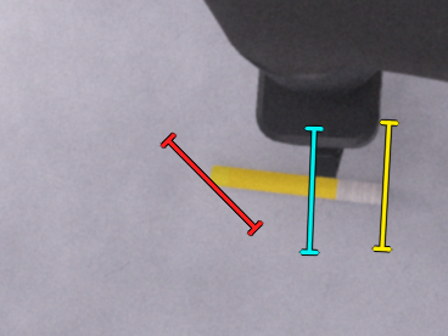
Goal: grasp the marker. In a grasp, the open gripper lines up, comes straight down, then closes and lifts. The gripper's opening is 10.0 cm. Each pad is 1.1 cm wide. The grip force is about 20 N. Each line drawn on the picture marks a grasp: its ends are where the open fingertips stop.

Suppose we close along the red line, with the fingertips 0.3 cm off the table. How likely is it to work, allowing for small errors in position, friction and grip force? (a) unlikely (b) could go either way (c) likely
a
